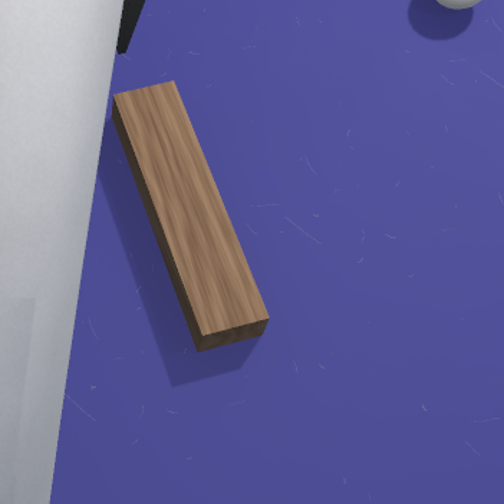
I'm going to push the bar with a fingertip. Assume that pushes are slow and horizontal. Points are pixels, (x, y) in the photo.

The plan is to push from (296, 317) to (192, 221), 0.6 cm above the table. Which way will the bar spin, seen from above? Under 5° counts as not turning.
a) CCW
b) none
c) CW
c
